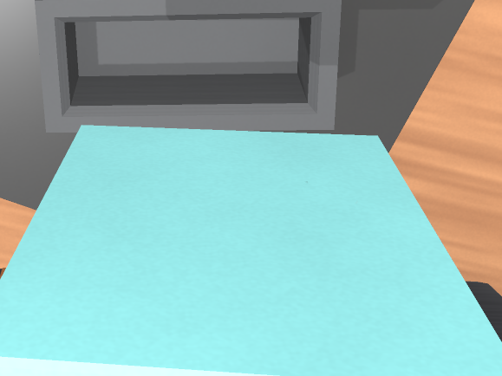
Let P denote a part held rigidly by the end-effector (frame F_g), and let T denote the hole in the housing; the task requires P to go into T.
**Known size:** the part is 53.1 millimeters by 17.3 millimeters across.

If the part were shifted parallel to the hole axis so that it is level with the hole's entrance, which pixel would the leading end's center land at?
[214, 72]
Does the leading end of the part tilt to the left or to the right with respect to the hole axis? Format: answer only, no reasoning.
right
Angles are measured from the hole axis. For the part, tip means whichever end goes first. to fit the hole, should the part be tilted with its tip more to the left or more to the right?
left
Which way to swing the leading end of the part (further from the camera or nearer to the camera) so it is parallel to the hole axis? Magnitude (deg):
nearer, 9 degrees
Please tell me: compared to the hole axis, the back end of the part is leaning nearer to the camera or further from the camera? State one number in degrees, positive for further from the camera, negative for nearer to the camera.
-9
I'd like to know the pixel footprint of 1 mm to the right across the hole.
4.2
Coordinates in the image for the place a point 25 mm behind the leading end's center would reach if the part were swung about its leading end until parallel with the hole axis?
[234, 256]
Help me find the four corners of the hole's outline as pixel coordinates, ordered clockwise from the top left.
[63, 25], [312, 20], [308, 106], [69, 109]
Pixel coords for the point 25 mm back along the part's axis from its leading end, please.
[226, 233]
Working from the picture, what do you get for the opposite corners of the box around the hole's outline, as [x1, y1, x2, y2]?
[63, 20, 312, 109]
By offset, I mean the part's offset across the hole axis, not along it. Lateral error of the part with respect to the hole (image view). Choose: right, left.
Right
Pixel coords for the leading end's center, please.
[225, 173]
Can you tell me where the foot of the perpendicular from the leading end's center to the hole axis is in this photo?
[190, 166]
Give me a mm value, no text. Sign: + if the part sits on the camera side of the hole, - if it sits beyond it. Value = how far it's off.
-2.0
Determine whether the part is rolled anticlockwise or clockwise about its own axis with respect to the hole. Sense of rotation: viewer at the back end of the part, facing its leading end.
clockwise
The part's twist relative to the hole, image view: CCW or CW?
CW
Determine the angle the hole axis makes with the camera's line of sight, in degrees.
23 degrees
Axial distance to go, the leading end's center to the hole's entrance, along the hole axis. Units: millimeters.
47.1 mm
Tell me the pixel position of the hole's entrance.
[187, 66]
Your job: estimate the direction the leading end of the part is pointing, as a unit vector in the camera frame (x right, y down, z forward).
[0.11, -0.21, 0.97]
